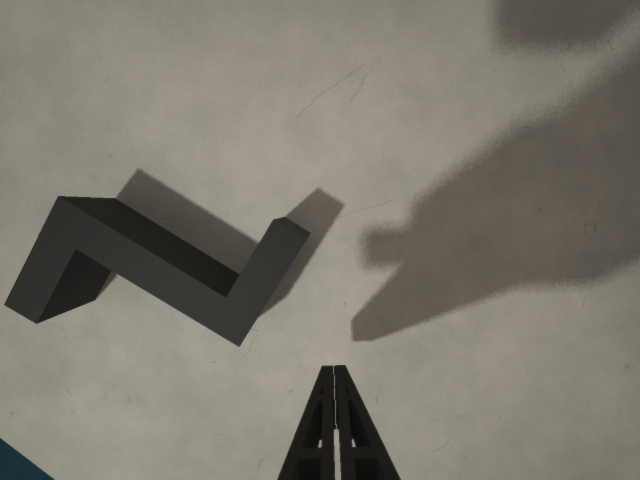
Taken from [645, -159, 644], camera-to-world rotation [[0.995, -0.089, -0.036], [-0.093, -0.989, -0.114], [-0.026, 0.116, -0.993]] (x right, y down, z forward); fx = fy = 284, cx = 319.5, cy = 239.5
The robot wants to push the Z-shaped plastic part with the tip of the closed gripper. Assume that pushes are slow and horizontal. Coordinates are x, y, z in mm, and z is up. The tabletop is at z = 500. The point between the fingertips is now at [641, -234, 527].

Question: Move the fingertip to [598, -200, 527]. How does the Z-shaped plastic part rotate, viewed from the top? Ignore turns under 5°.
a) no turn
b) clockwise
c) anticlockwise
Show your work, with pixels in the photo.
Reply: The push goes from [334, 377] to [227, 311].
In the photo, it goes mostly left.
The center of mass is at [171, 265]. Projected to the push's height, it's at [157, 271].
The push's line passes through the center of mass.
Pushing left, through the center of mass, slides it with almost no turn.
Answer: a
